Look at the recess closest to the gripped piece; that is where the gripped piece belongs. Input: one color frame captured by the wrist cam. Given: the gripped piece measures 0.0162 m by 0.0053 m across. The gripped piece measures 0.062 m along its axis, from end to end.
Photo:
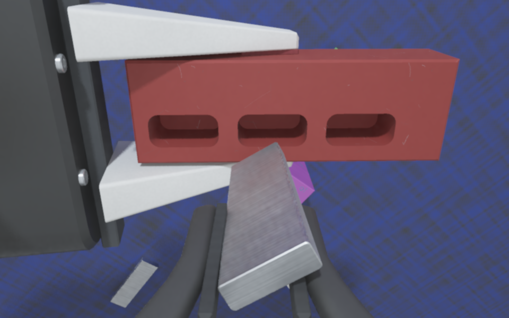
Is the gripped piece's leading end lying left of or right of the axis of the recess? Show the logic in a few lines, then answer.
Tip at [257, 161], recess at [272, 130]
Gap along the axis ≈ 5.8 mm
Pushed straight in, it lands at [257, 153]
Its miss has a component of 18.1 px left
Scale that way ≈ 3.17 px/mm
Offset = 18.1 / 3.17 = 5.7 mm
So: left
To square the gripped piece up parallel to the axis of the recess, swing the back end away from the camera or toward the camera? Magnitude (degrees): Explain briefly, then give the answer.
Tip at [257, 161]
50 mm back along its center line: [265, 240]
If it were straight, that would be at [264, 268]
The difference has a component of 26.6 px toward the camera
At about 4.39 px/mm, that's 26.6 / 4.39 = 6.1 mm
Its back end leans asin(6.1 / 50) = 7° that way, so its tip points away from the camera
So: 7 degrees away
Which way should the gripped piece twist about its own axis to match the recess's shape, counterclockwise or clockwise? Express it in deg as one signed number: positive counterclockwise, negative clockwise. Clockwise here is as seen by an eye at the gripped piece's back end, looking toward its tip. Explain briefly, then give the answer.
Across its tip, its midline runs from [234, 173] to [280, 148]
Matched to the recess, that would run from [230, 161] to [284, 160]
So it's rolled about 29° counterclockwise
So: -29
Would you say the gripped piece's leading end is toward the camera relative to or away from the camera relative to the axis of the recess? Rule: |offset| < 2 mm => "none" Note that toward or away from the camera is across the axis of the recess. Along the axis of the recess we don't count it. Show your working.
Tip at [257, 161], recess at [272, 130]
Gap along the axis ≈ 5.8 mm
Pushed straight in, it lands at [257, 153]
Its miss has a component of 21.1 px away from the camera
Scale that way ≈ 2.95 px/mm
Offset = 21.1 / 2.95 = 7.2 mm
So: away
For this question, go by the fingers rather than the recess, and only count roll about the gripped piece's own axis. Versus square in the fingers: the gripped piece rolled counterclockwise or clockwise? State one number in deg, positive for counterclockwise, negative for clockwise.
+30
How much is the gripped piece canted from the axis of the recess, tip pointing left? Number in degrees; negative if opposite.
+1
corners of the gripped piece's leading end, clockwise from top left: [230, 166], [276, 141], [284, 155], [238, 180]
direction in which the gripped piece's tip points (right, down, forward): [-0.02, -0.29, 0.96]
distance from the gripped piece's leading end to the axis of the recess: 9.1 mm
